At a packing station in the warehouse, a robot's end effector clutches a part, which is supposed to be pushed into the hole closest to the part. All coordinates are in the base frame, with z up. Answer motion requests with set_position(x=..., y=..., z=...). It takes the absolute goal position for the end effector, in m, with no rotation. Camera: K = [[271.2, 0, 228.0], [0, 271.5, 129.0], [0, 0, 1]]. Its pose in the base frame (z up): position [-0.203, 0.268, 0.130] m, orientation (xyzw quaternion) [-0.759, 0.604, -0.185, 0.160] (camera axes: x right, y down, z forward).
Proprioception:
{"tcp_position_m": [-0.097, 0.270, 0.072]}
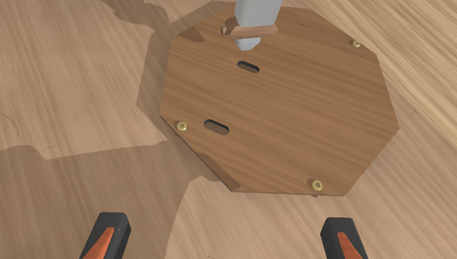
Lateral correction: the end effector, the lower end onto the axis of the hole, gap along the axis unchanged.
set_position(x=-0.096, y=0.266, z=0.072)
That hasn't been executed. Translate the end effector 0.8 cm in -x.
set_position(x=-0.105, y=0.270, z=0.072)
